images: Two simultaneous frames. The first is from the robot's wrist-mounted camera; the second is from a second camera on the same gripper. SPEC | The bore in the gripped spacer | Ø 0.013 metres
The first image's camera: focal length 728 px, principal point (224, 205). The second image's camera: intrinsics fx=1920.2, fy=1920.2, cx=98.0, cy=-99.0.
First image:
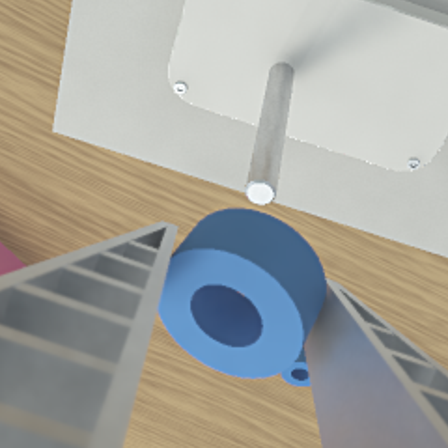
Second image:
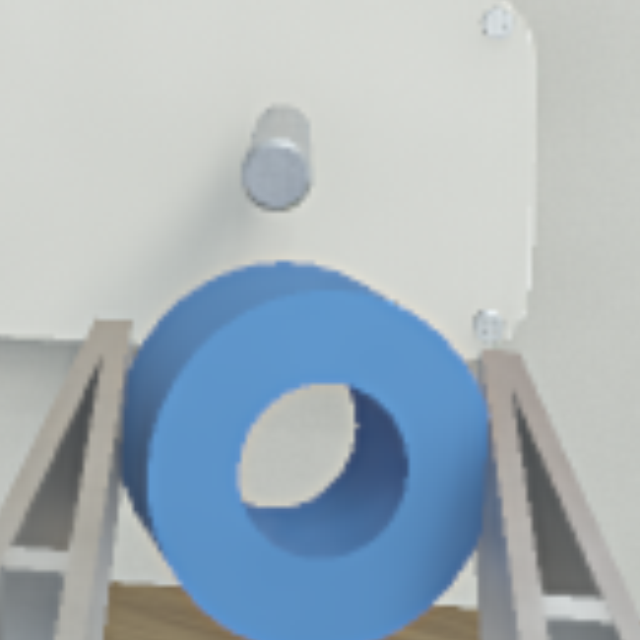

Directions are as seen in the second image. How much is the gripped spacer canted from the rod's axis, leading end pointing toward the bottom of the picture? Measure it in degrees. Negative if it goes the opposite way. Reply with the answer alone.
-2

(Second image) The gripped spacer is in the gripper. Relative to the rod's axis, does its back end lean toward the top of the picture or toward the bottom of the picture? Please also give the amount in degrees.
2 degrees down

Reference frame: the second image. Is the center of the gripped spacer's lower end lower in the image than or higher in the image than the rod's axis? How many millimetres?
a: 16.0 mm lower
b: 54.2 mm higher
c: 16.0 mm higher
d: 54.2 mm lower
a

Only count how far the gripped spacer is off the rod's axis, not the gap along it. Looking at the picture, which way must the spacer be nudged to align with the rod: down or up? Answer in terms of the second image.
Up
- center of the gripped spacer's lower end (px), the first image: (254, 271)
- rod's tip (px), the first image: (260, 193)
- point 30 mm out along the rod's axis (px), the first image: (244, 284)
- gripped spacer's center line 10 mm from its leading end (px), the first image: (232, 306)
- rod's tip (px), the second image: (276, 175)
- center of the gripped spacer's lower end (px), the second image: (278, 427)
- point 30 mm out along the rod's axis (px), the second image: (271, 209)
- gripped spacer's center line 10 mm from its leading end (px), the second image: (313, 460)
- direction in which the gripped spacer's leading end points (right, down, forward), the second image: [-0.17, 0.01, 0.98]
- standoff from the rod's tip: 41.9 mm
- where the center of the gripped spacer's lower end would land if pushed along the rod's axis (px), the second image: (283, 333)
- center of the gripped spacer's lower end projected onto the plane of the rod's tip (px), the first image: (276, 139)

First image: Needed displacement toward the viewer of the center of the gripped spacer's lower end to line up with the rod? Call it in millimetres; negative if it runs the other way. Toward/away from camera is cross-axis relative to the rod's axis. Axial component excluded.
-16.0

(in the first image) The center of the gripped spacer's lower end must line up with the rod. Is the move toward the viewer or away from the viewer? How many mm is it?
16.0 mm away
